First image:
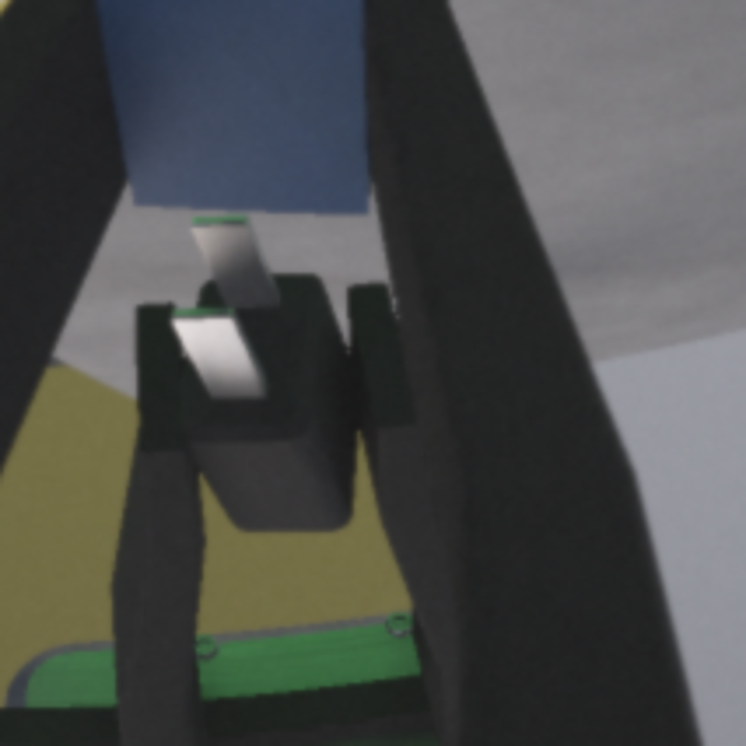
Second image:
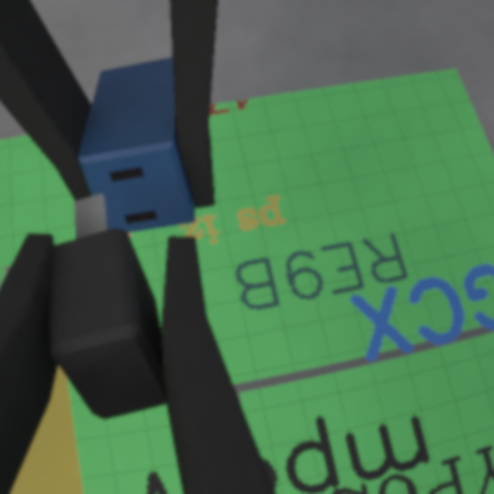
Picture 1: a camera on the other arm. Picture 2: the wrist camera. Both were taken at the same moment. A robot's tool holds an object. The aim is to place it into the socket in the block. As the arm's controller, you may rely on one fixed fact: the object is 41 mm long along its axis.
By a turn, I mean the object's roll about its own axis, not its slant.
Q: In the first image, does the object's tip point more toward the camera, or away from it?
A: toward
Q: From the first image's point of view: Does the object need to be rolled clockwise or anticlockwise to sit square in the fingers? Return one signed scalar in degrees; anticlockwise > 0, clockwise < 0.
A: 13
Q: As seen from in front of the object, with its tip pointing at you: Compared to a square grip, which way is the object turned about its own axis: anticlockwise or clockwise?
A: clockwise
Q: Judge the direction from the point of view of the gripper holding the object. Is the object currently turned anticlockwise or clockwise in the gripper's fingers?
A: anticlockwise
